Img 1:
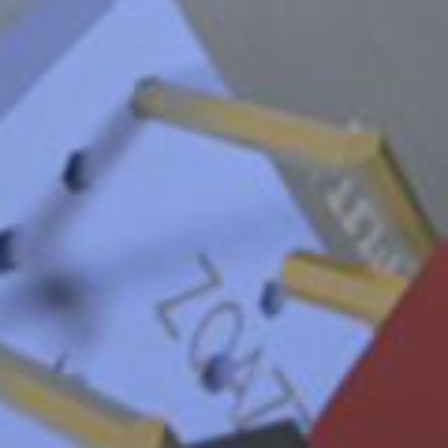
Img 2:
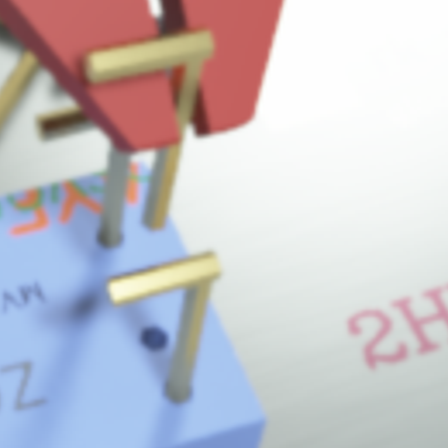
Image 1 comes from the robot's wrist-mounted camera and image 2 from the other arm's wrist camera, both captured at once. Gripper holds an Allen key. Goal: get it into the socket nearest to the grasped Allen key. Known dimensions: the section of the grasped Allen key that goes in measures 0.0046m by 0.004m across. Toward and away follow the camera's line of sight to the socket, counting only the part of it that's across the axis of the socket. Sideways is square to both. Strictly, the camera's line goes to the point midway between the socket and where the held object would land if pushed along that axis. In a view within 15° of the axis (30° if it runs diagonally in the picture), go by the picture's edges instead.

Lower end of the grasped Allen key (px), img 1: [291, 270]
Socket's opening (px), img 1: [81, 169]
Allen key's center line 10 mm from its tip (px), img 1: [363, 293]
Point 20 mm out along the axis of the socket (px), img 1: [195, 209]
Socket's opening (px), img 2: [154, 338]
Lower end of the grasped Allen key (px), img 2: [153, 221]
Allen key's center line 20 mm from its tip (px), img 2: [170, 143]
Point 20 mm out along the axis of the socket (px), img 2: [165, 272]
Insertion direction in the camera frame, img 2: [0.01, 0.60, 0.80]
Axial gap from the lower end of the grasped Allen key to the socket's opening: 33.9 mm
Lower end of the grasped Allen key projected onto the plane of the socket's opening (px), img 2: [135, 337]
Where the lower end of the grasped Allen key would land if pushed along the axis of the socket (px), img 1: [86, 195]
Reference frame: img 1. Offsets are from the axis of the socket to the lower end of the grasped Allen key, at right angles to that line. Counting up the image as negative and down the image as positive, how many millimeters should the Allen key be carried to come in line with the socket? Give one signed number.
-2.3 mm
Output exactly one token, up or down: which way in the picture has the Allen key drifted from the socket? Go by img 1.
down
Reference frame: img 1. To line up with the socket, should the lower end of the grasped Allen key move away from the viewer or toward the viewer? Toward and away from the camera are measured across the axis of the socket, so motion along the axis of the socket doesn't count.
Toward
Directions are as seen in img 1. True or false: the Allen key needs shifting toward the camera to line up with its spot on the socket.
True
